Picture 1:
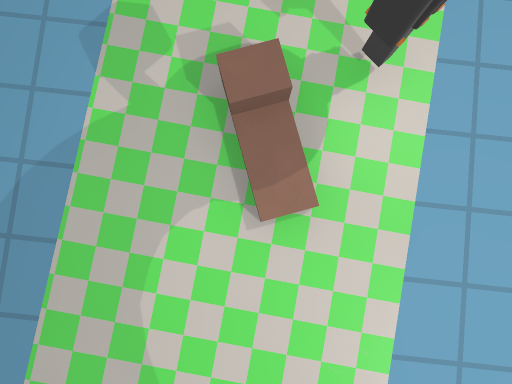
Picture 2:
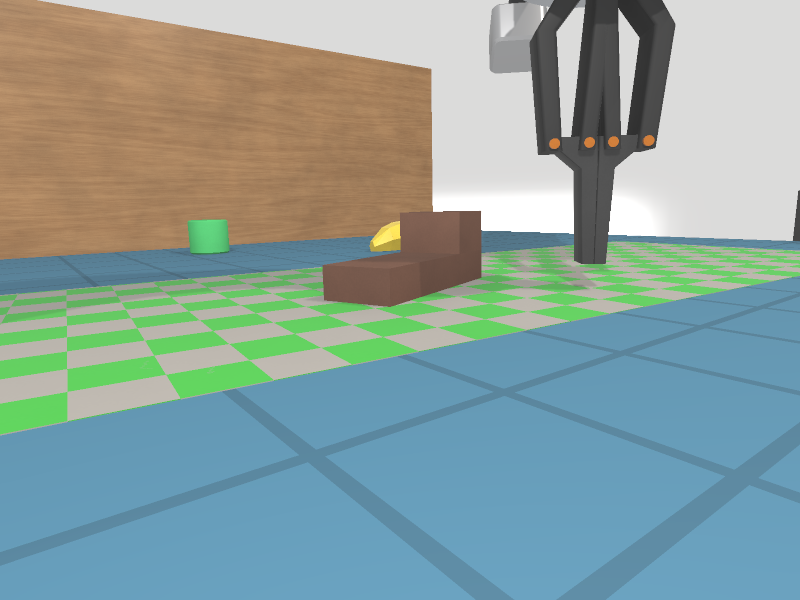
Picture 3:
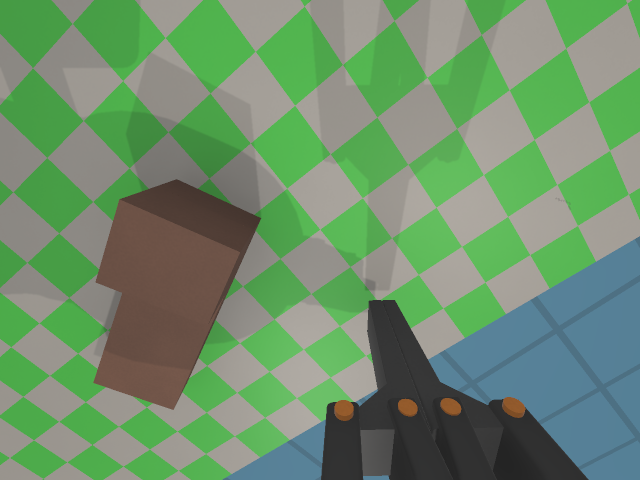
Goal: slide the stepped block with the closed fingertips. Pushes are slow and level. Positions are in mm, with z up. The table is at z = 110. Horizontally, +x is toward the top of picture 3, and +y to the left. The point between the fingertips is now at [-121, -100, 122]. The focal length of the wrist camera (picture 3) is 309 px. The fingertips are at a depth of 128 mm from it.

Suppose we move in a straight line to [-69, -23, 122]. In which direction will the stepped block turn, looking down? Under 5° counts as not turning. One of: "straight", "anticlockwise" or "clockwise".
anticlockwise

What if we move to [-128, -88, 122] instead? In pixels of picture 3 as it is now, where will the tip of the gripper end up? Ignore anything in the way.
[351, 330]
